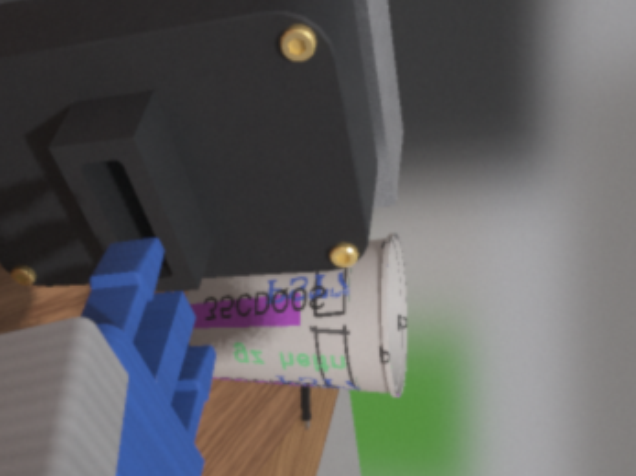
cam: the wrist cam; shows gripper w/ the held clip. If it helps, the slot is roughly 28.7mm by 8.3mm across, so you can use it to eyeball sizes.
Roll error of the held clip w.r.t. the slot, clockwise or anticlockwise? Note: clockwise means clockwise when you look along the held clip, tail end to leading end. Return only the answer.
anticlockwise
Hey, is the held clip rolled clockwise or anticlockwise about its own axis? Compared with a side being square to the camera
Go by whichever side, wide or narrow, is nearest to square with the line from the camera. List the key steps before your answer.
Across its leading end, its midline runs from (143, 306) to (190, 301)
Square to the camera, that would run from (141, 295) to (191, 311)
So it's rolled about 34° anticlockwise
=> anticlockwise
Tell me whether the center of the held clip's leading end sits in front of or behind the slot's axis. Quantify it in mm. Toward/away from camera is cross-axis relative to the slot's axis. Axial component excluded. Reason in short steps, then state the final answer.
Leading end at (166, 303), slot at (129, 224)
Gap along the axis ≈ 28.3 mm
Pushed straight in, it lands at (206, 181)
Its miss has a component of 67.6 px toward the viewer
Scale that way ≈ 4.08 px/mm
Offset = 67.6 / 4.08 = 16.6 mm
=> in front, 16.6 mm
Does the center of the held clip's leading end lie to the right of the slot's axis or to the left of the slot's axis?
right
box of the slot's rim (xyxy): [78, 159, 174, 279]
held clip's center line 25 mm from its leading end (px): (121, 443)
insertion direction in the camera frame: [0.20, -0.79, 0.59]
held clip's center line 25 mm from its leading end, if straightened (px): (120, 444)
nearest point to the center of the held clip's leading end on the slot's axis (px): (82, 340)
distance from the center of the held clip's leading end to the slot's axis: 19.5 mm
